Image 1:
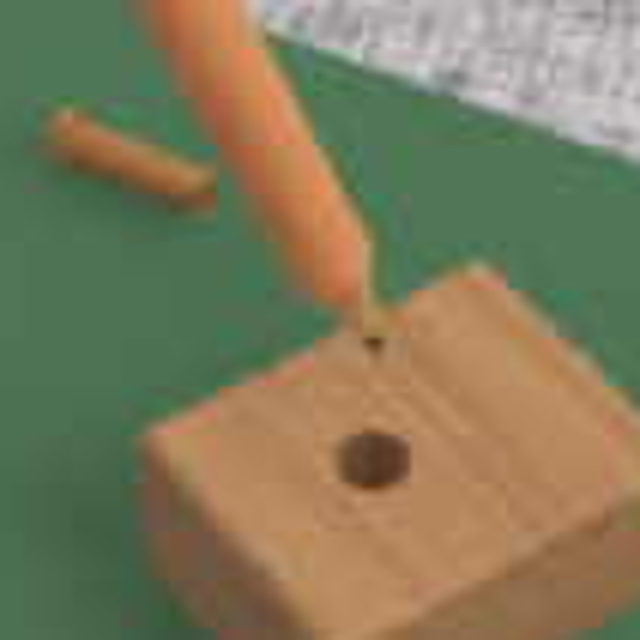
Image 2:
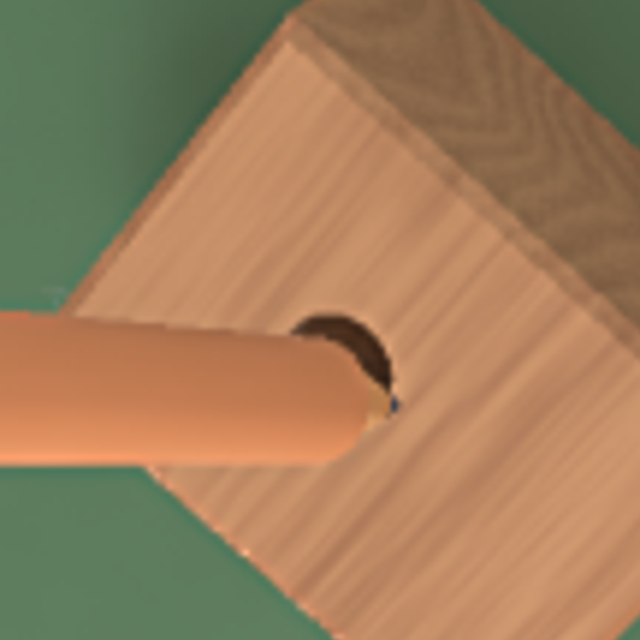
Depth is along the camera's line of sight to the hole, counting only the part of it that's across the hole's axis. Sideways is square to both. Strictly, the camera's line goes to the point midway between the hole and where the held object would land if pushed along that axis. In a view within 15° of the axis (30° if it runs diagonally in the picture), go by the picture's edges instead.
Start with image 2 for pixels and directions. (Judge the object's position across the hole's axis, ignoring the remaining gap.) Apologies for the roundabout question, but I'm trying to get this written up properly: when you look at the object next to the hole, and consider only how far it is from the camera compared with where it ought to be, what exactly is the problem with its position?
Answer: It's too close to the camera

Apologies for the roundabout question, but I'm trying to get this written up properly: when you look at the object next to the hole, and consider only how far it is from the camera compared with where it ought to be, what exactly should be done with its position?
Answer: Move it farther from the camera

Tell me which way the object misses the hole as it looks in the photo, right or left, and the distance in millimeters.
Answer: Right, 5.5 millimeters

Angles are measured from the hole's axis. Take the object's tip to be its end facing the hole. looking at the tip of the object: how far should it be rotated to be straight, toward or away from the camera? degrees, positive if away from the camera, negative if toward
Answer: -15°

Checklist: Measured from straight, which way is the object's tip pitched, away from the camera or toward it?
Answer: The tip is pitched 15° away from the camera.

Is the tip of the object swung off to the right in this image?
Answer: Yes.
